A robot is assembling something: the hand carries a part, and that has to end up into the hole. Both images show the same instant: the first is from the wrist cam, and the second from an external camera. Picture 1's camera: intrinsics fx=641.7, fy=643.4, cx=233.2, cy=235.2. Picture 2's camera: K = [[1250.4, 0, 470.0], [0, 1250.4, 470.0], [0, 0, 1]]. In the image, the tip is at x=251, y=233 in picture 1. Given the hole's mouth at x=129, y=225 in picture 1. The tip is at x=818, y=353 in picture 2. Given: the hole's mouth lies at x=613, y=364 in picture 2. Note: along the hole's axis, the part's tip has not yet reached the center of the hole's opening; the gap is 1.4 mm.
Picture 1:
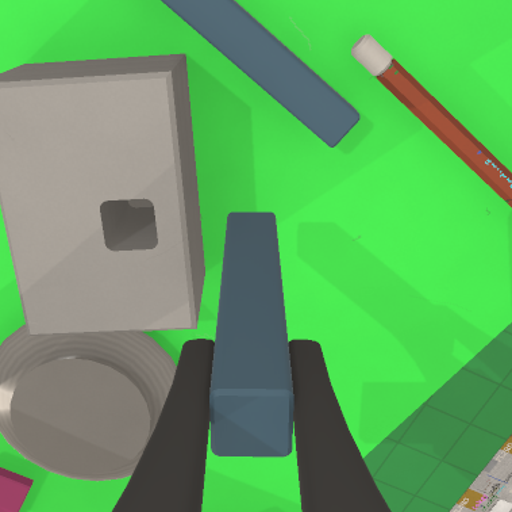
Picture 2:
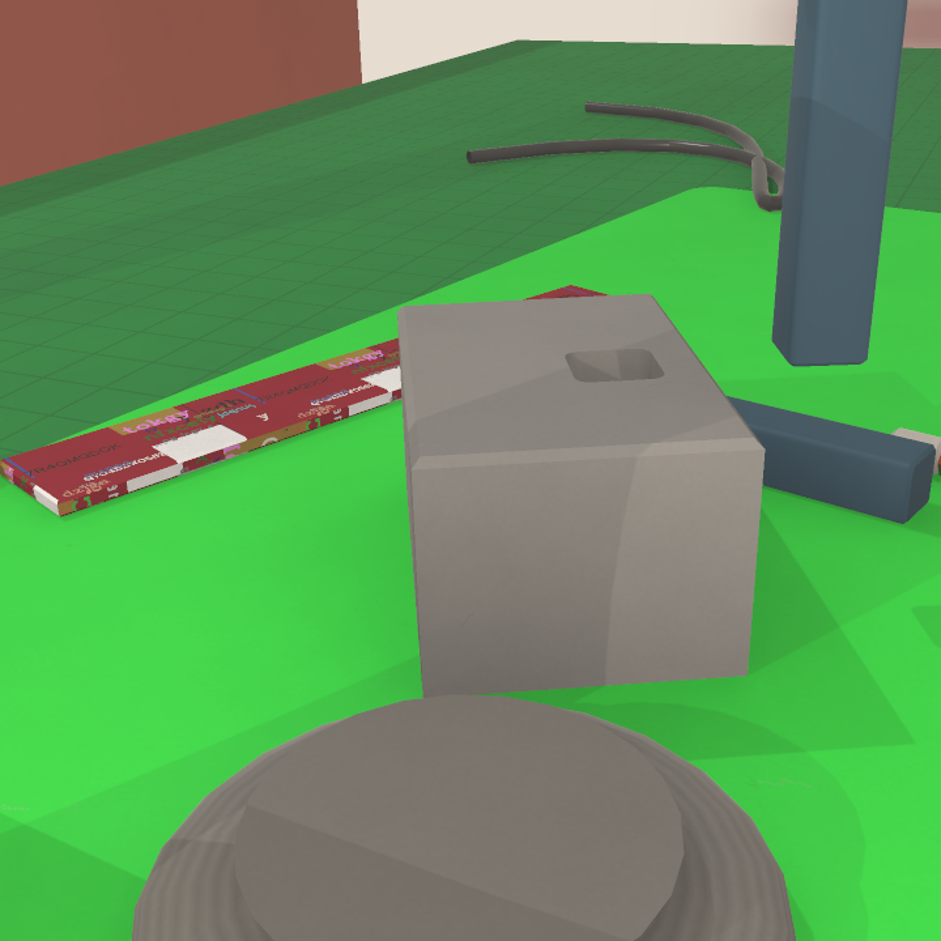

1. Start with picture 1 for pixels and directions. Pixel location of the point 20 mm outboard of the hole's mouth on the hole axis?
x=114, y=255
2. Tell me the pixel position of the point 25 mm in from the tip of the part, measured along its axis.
x=251, y=274
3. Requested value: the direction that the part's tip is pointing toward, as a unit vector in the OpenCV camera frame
[0.03, -0.38, 0.93]
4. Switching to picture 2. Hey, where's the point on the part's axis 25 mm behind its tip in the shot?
x=832, y=199
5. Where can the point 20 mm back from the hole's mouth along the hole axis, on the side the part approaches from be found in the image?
x=616, y=244
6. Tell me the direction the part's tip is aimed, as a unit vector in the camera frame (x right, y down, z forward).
[0.03, 0.91, 0.42]
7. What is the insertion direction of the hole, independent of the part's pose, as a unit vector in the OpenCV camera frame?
[0.03, 0.91, 0.42]
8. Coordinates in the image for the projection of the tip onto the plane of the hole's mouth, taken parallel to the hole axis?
x=817, y=361
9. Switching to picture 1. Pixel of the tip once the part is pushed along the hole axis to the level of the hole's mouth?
x=251, y=231
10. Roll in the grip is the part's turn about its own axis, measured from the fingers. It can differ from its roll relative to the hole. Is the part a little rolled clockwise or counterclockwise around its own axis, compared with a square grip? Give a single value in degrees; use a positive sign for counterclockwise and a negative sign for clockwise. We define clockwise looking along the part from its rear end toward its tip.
0.0
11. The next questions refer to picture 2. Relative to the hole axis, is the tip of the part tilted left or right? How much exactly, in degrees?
0.0 degrees
